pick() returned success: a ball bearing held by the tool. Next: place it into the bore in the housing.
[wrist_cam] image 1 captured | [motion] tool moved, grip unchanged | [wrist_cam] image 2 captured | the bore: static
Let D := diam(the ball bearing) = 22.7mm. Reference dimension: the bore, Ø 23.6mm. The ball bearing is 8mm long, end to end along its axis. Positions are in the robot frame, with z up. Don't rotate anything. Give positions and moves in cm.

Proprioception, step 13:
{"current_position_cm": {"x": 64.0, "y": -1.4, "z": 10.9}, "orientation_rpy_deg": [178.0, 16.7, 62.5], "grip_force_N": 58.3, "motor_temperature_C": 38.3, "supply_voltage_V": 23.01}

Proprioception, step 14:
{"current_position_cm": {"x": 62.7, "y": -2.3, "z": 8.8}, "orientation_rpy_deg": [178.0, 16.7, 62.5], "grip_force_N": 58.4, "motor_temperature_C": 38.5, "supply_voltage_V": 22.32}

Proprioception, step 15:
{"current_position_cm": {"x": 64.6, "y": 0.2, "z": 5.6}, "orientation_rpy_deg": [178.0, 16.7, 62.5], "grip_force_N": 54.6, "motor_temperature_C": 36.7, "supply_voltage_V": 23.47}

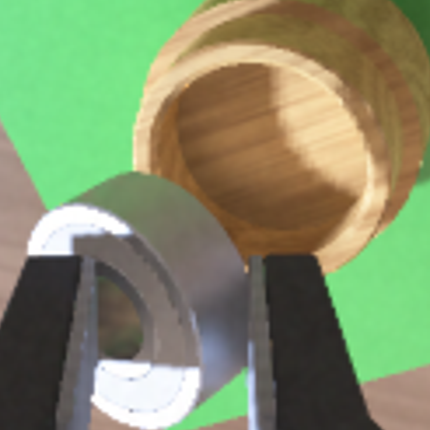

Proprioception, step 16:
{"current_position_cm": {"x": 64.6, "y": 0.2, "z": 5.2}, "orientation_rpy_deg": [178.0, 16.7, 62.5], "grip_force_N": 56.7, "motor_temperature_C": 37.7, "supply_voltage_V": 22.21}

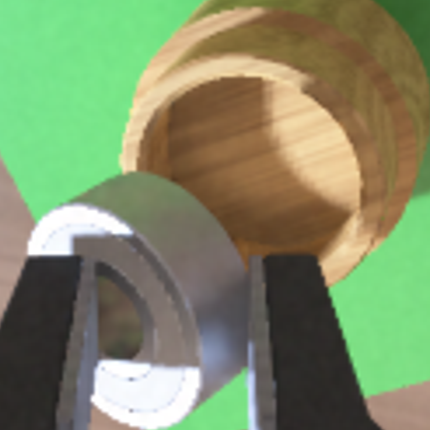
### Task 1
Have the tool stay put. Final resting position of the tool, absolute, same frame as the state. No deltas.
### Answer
{"x": 64.6, "y": 0.2, "z": 5.2}
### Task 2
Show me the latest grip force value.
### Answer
56.7 N
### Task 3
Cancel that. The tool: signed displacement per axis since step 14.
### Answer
{"x": 1.9, "y": 2.5, "z": -3.6}
